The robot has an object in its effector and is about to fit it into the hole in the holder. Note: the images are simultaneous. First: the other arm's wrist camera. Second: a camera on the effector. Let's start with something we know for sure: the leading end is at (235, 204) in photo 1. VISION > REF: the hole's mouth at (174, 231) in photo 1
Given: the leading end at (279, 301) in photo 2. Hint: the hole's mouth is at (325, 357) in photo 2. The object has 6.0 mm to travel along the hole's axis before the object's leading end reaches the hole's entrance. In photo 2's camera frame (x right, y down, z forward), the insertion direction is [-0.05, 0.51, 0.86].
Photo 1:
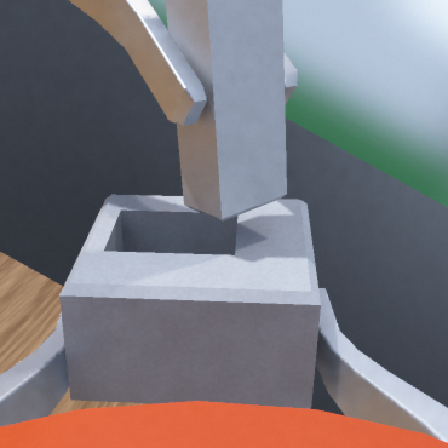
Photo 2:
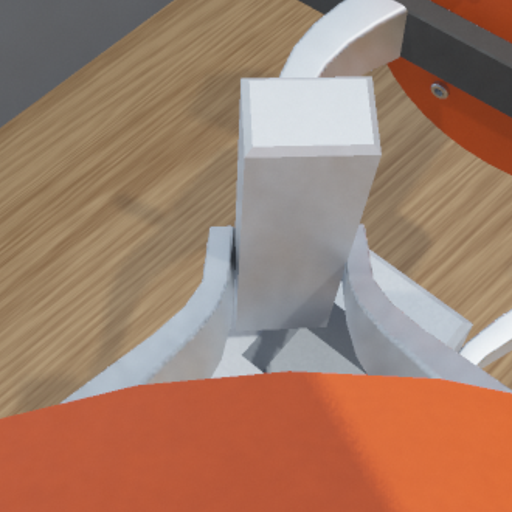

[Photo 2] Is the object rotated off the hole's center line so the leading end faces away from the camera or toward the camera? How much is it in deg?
4° away
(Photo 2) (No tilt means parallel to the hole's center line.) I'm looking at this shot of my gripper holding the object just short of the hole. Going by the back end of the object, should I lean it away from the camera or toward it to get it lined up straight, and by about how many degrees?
Away from the camera, 4°
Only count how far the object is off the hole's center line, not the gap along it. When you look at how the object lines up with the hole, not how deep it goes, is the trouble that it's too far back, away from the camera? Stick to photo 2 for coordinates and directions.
Yes
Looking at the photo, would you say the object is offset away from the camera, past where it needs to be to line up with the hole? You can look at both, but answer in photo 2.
Yes
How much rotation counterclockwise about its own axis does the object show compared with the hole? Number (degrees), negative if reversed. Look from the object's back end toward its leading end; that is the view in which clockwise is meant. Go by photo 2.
43
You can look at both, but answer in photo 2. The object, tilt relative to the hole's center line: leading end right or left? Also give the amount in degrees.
3° left
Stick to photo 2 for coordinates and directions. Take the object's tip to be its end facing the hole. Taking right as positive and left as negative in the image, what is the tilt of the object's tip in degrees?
-3°
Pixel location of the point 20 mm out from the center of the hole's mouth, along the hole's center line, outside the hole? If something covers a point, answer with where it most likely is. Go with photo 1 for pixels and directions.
(172, 123)
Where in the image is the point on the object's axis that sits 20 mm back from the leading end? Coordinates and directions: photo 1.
(229, 89)
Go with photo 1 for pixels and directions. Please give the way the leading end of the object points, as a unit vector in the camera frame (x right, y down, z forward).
[0.08, 0.88, 0.46]
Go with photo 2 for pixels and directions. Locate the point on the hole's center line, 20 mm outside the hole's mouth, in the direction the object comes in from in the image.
(333, 310)
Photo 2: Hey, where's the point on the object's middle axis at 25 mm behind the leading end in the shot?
(288, 243)
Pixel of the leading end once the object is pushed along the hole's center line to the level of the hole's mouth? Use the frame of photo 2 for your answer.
(278, 315)
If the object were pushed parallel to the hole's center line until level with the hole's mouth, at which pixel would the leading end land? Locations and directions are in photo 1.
(235, 234)
